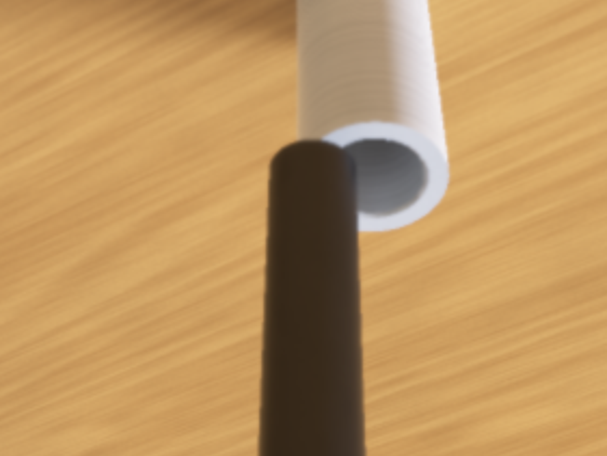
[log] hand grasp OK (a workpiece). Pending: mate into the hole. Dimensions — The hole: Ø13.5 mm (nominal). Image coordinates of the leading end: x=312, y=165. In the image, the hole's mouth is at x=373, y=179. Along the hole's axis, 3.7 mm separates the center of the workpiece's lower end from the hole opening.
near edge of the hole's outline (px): x=372, y=140
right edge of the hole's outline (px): x=425, y=176
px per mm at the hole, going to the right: 7.8
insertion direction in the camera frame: [0.00, -0.68, 0.74]
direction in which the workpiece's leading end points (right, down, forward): [0.01, -0.68, 0.73]
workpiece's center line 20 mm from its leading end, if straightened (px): x=314, y=287
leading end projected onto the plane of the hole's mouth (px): x=312, y=145
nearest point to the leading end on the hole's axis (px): x=374, y=199

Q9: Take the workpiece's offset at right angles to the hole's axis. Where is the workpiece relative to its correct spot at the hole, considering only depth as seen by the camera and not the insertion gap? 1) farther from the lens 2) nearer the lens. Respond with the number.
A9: 2

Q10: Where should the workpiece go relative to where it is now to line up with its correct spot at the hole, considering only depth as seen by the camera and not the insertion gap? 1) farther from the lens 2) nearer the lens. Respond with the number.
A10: 1
